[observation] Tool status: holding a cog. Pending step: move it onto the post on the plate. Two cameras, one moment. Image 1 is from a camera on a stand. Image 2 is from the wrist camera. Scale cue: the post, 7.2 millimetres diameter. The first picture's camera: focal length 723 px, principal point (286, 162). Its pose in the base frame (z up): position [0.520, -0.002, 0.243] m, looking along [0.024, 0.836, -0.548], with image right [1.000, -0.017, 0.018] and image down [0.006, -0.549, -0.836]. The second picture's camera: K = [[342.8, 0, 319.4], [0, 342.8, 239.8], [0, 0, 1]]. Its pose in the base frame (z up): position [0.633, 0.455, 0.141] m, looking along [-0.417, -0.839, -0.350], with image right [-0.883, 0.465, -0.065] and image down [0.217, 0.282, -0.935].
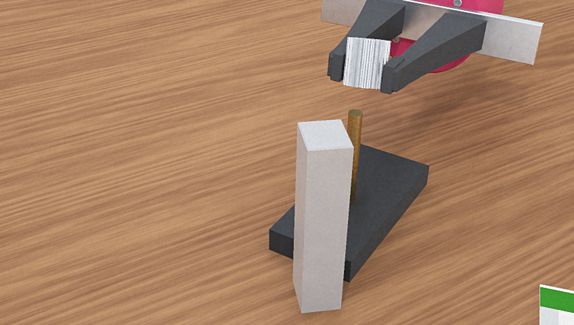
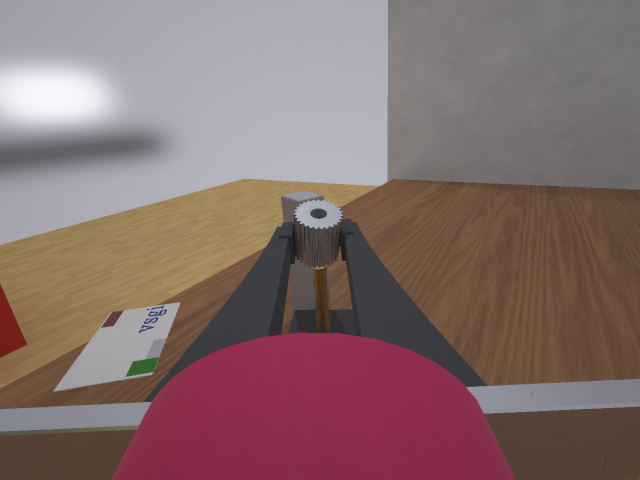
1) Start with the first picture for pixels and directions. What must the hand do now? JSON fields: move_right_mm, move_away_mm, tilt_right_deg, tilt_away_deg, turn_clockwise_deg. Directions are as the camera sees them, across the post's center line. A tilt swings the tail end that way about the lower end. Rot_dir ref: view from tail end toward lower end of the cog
{"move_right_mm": -3.2, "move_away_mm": -7.6, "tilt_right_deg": -1, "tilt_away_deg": -22, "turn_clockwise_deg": 0}
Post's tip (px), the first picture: (355, 112)
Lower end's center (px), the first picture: (364, 86)
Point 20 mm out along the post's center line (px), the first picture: (358, 76)
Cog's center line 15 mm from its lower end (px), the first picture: (367, 55)
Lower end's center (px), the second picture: (316, 252)
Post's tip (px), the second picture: (319, 266)
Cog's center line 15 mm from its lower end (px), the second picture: (317, 227)
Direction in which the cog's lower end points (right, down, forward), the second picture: [-0.04, 0.75, 0.66]
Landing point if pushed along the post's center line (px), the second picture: (318, 273)
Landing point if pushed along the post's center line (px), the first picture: (362, 105)
